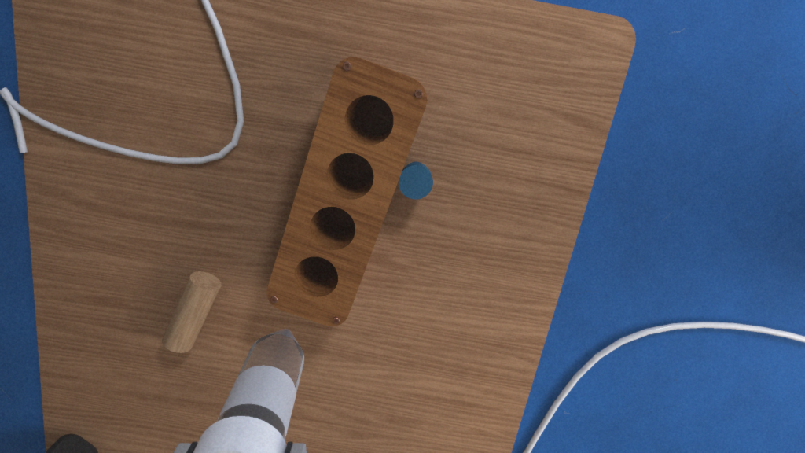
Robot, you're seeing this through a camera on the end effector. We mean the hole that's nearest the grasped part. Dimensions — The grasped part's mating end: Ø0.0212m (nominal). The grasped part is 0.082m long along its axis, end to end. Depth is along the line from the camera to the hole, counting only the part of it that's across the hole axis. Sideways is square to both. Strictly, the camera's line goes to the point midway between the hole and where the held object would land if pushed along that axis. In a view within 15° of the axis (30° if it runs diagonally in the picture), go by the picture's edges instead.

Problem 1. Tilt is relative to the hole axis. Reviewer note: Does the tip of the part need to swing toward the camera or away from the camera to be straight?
The tip needs to swing 4° toward the camera.

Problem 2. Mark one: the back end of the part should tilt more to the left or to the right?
left

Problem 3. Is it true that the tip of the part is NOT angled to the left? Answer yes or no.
no

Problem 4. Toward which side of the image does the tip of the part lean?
Left
